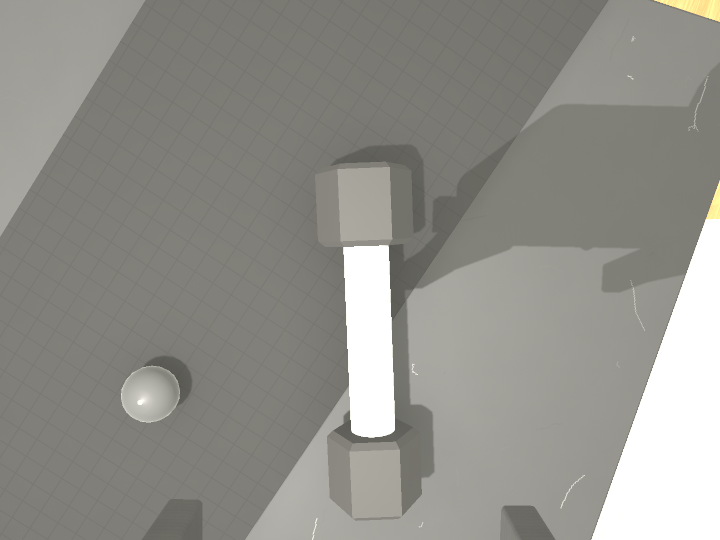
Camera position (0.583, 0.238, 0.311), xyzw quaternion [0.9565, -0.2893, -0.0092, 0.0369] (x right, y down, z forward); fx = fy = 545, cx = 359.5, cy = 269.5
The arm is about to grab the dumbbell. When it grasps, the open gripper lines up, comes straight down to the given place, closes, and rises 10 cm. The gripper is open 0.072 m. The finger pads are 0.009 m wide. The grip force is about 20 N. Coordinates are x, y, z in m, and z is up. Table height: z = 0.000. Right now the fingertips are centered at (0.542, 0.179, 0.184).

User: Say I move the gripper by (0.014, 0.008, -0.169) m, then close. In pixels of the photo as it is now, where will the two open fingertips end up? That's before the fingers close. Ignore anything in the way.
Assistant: (303, 331) and (433, 333)

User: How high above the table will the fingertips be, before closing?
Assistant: 0.015 m

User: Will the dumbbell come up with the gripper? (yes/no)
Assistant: yes

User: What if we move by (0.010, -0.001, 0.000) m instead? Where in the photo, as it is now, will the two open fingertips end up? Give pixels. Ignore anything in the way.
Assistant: (240, 501) and (537, 506)

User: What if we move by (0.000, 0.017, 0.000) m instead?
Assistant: (163, 466) and (462, 472)
